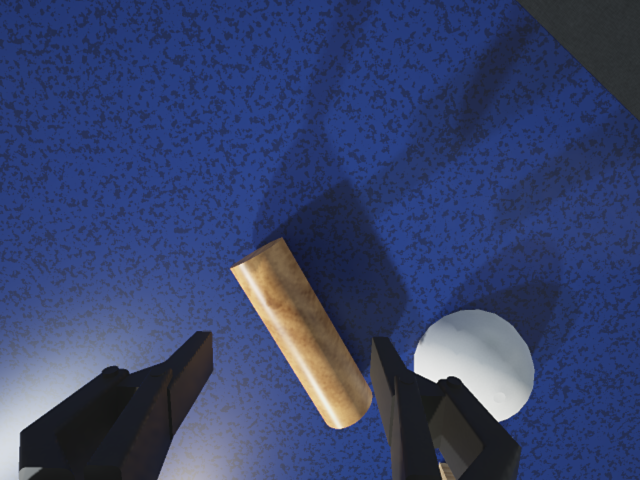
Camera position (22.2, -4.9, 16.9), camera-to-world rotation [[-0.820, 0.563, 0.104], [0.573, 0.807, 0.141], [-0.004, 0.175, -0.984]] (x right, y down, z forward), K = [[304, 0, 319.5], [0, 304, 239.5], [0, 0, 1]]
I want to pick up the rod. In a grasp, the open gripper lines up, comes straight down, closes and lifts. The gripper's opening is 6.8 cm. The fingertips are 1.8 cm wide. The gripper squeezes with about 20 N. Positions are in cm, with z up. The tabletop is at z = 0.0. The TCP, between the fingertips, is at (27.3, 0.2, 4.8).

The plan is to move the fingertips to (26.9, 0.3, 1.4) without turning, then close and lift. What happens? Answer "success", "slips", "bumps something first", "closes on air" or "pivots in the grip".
success

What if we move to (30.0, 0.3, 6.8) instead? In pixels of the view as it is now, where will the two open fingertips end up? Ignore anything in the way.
(141, 417) and (321, 422)

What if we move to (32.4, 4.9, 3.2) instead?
(204, 454) and (334, 458)
